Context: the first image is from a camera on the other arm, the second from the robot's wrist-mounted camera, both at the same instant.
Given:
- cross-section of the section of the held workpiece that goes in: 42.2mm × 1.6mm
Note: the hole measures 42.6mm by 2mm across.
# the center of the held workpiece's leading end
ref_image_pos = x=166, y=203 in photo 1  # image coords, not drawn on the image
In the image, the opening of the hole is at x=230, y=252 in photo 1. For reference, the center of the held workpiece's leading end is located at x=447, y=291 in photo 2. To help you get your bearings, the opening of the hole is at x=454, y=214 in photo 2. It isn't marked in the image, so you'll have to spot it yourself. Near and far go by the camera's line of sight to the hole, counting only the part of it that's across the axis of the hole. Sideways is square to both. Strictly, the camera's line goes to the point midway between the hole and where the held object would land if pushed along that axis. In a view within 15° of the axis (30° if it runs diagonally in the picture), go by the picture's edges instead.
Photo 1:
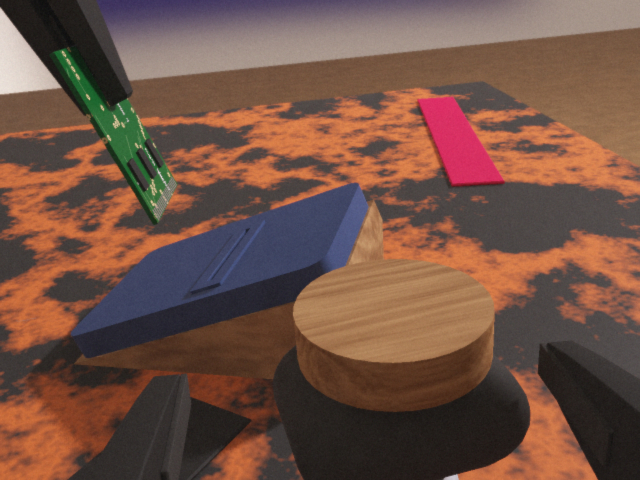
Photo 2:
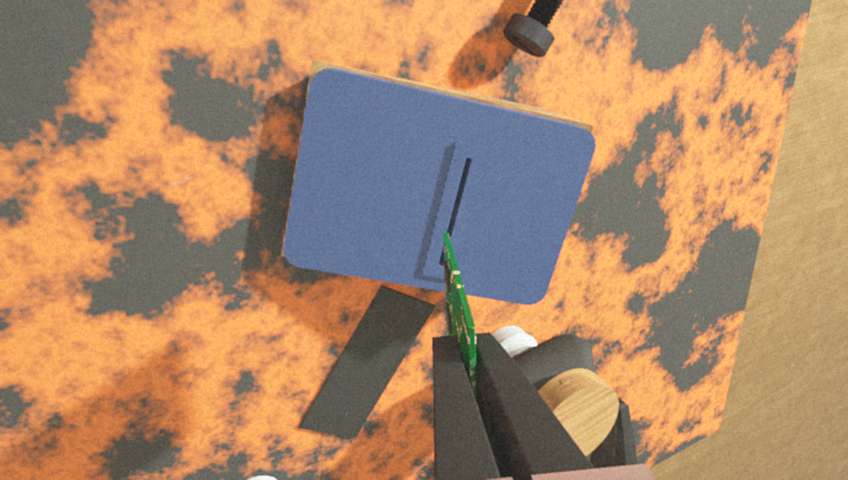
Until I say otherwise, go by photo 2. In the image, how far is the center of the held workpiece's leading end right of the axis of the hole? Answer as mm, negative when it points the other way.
-12.6
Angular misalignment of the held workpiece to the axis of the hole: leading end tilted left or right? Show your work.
Leading end at x=447, y=291
20 mm back along its center line: x=454, y=323
If it were straight, that would be at x=457, y=321
The difference has a component of 3.3 px left
At about 3.37 px/mm, that's 3.3 / 3.37 = 1.0 mm
Its tail end leans asin(1.0 / 20) = 3° that way, so its leading end points right
=> right
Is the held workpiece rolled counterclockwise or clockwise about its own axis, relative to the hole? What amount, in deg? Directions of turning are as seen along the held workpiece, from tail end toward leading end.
counterclockwise, 16°
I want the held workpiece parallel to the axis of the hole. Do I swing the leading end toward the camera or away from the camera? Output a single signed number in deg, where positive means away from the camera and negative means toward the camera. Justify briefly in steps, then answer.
Leading end at x=447, y=291
20 mm back along its center line: x=454, y=323
If it were straight, that would be at x=457, y=321
The difference has a component of 0.5 px away from the camera
At about 2.93 px/mm, that's 0.5 / 2.93 = 0.2 mm
Its tail end leans asin(0.2 / 20) = 1° that way, so its leading end points toward the camera
=> 1
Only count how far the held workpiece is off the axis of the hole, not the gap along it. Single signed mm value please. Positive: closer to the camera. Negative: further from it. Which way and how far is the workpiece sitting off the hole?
-13.4
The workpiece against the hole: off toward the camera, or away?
away
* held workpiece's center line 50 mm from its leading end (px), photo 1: x=84, y=65
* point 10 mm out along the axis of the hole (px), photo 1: x=218, y=229
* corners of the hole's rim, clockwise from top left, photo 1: x=245, y=229, x=250, y=228, x=211, y=279, x=207, y=280
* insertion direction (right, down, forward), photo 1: [0.39, 0.86, 0.32]
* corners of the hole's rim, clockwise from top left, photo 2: x=466, y=157, x=471, y=159, x=443, y=266, x=438, y=265
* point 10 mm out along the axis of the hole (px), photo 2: x=458, y=222
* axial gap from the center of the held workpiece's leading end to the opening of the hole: 29.5 mm
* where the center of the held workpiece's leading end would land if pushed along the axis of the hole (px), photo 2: x=436, y=257
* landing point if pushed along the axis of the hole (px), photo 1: x=206, y=277
